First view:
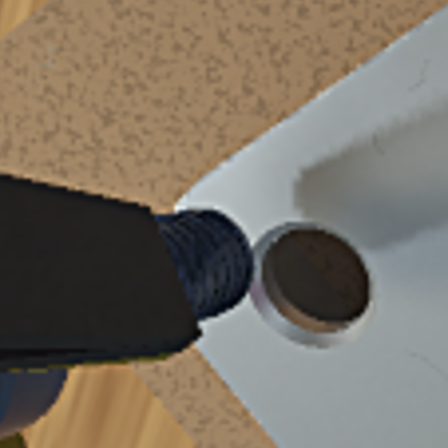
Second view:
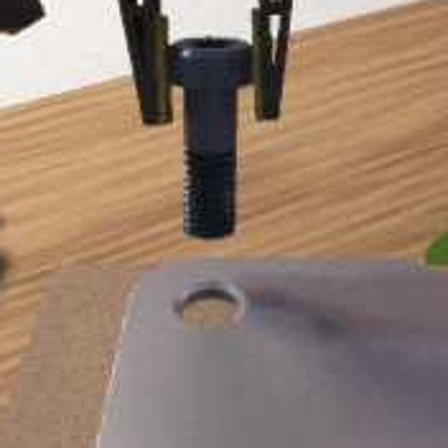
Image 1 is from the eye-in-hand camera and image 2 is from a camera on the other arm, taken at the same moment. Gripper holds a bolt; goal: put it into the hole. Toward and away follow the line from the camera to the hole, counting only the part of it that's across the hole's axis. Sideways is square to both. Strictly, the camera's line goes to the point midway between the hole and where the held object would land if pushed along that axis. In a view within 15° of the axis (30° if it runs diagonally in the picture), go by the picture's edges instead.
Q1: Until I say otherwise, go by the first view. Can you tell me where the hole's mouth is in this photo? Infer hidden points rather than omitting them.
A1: (311, 285)

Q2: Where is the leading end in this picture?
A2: (207, 260)

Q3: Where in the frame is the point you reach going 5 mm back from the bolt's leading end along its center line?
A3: (180, 268)

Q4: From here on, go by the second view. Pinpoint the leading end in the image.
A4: (209, 230)

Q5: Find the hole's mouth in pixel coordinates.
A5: (209, 303)

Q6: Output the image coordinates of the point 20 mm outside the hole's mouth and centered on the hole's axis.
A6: (205, 227)

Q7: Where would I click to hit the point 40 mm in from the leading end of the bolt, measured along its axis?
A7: (211, 53)

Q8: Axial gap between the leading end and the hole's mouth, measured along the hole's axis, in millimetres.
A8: 12.3 mm

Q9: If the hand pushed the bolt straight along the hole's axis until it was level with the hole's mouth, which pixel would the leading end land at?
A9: (211, 275)

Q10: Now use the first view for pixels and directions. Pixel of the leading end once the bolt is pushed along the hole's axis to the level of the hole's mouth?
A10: (257, 219)

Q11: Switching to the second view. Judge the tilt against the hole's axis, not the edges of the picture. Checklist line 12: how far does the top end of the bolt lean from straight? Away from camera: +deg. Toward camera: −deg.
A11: 13°

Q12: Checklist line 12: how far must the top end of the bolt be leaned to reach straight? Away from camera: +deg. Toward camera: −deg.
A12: -13°

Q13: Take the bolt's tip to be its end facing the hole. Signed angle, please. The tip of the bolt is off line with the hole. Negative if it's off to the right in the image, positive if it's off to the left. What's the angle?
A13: 3°

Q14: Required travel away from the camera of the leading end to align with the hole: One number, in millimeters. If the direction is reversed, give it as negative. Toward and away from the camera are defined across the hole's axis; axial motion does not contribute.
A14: -9.6

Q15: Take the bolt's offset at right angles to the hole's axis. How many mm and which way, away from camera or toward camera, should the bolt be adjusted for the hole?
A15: 9.6 mm toward the camera.
